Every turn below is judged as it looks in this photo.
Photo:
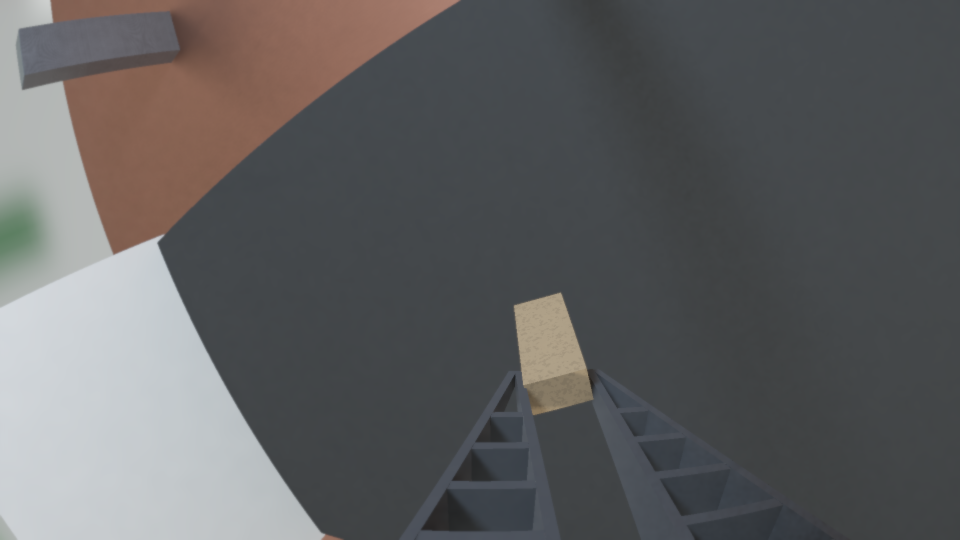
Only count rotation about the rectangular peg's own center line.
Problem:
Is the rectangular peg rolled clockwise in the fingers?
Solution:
no
